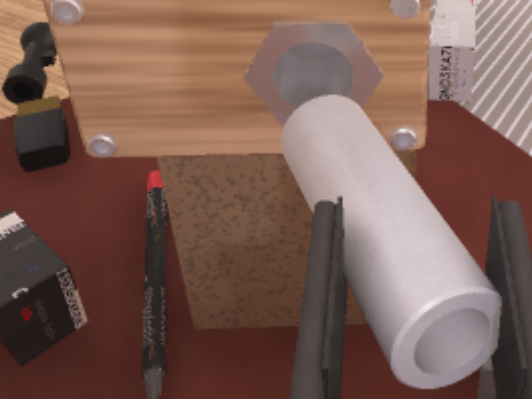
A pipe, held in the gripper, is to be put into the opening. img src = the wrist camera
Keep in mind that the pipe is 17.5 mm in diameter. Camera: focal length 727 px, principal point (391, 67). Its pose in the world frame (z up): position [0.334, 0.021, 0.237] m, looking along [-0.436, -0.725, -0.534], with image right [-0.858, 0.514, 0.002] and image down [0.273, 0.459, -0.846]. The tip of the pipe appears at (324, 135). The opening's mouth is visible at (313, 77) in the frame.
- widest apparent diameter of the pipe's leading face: 91 px
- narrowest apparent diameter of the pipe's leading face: 72 px
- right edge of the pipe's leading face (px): (366, 130)
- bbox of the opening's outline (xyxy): [273, 42, 354, 110]
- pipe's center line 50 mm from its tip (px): (437, 317)
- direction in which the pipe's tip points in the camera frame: [-0.39, -0.43, 0.82]
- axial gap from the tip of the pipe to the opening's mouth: 22 mm
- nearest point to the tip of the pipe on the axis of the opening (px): (308, 140)
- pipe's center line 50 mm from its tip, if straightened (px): (310, 360)
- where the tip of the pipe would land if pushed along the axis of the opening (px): (328, 73)
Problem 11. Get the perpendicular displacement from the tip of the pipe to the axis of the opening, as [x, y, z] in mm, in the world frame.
[2.9, -1.6, -1.1]
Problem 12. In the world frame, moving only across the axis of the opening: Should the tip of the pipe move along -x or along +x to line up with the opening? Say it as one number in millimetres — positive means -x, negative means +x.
-3
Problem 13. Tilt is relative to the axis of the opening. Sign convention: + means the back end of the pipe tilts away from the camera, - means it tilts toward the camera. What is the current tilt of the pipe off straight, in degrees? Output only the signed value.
-7
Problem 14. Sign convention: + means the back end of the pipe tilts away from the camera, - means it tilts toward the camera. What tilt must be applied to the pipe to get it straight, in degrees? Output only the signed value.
+7
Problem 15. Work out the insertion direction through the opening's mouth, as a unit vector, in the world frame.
[-0.48, -0.88, 0.00]
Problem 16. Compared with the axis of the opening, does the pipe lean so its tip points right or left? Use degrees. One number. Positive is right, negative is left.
-20
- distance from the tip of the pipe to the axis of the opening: 3 mm
